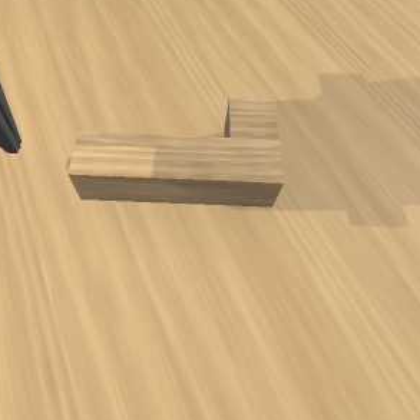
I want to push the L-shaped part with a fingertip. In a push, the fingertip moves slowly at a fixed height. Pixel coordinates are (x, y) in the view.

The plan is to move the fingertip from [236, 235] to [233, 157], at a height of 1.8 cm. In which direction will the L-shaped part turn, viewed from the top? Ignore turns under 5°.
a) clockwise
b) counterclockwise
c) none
b
